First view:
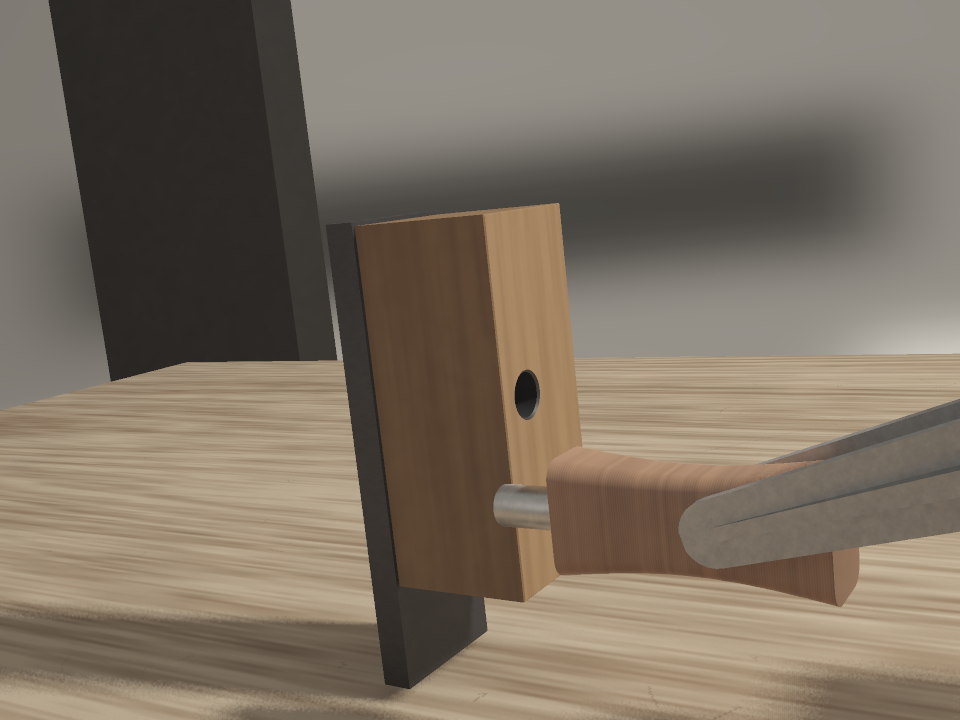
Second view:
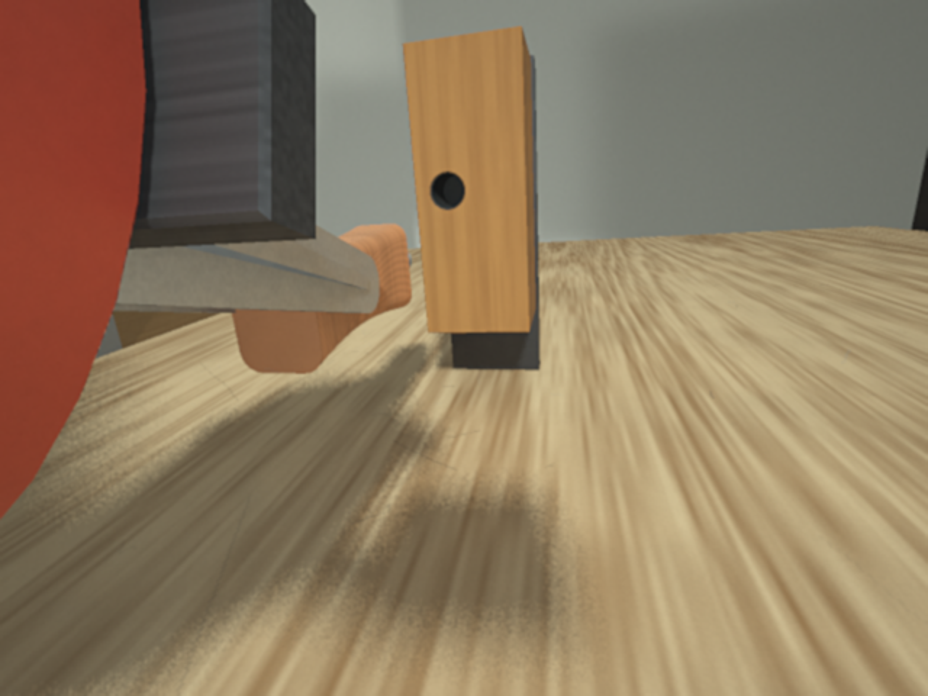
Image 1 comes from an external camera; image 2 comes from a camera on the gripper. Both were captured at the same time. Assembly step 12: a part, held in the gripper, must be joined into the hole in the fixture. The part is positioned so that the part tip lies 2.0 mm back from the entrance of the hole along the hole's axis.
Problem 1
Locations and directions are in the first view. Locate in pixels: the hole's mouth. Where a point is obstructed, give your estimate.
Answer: (527, 394)
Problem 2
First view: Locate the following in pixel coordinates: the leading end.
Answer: (504, 504)
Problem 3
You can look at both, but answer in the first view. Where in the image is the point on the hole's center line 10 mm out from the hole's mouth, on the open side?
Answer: (562, 395)
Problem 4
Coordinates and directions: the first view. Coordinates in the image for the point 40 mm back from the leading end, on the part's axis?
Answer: (658, 516)
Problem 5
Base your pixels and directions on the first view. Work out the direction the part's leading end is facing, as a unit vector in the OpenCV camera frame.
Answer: [-0.84, 0.01, 0.54]
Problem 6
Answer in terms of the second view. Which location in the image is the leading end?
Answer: (398, 260)
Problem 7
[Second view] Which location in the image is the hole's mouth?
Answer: (447, 190)
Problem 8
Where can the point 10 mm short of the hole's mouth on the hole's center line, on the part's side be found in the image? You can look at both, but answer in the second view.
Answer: (440, 190)
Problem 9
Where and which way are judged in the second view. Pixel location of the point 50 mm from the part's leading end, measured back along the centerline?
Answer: (337, 285)
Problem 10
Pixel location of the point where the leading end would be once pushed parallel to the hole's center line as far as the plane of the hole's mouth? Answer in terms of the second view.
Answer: (400, 259)
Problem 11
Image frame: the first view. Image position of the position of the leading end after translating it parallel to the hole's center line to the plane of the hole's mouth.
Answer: (497, 504)
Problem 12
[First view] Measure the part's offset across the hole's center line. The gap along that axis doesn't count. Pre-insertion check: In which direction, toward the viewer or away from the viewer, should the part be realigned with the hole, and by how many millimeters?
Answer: Away from the viewer, 12 mm
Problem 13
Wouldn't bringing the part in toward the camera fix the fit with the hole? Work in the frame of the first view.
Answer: No
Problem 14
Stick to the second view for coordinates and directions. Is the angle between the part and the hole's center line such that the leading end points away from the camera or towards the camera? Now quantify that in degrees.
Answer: 0°
